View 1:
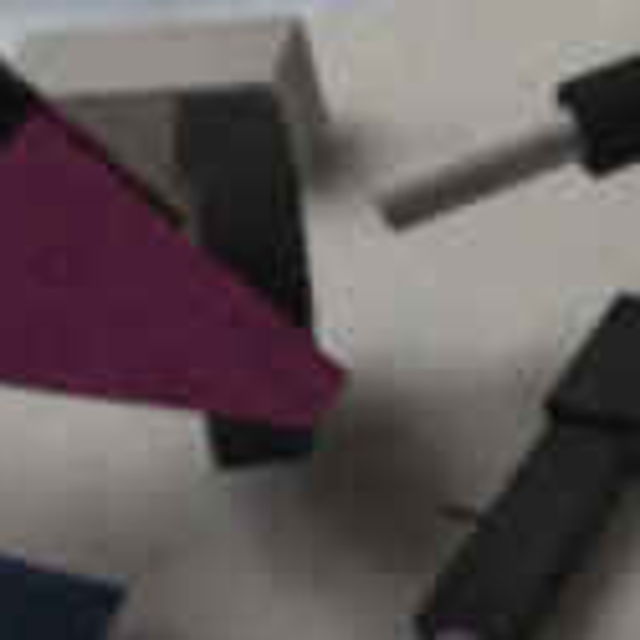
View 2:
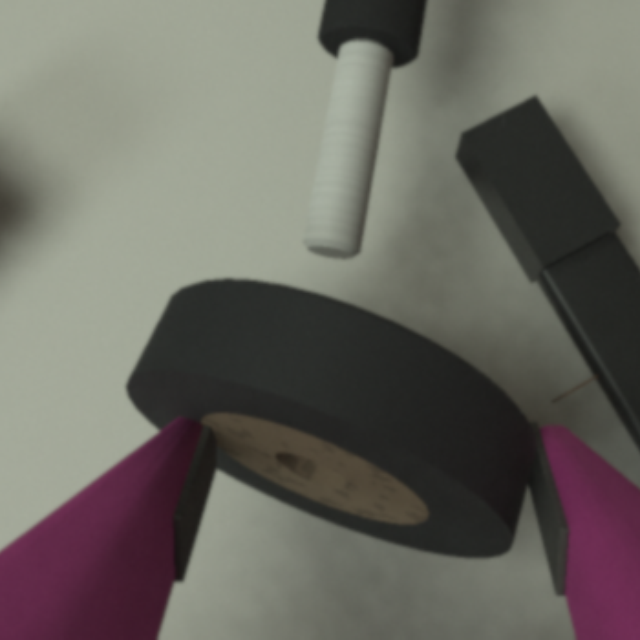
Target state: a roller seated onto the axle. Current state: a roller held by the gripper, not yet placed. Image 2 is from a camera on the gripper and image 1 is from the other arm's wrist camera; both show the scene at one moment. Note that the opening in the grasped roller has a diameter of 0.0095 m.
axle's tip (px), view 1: (380, 209)
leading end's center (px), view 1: (289, 276)
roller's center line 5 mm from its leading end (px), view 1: (249, 280)
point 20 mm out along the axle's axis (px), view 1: (238, 265)
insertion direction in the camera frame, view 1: [0.85, -0.39, 0.36]
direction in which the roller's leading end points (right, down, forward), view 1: [0.93, -0.11, 0.36]
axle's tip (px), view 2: (330, 252)
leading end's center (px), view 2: (347, 379)
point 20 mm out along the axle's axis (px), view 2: (301, 413)
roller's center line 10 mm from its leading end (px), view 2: (317, 457)
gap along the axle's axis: 15.0 mm
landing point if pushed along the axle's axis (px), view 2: (366, 260)
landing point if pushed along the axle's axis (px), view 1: (396, 233)
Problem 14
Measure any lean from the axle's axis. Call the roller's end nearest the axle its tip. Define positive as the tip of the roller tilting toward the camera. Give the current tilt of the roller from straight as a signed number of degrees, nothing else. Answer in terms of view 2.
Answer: -12
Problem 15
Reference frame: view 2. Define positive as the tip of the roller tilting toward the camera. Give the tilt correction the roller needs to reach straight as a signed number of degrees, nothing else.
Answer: 12
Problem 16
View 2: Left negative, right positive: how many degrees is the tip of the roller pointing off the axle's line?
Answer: 12°
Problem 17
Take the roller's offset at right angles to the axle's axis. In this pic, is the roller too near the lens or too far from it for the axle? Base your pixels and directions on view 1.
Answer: Too near
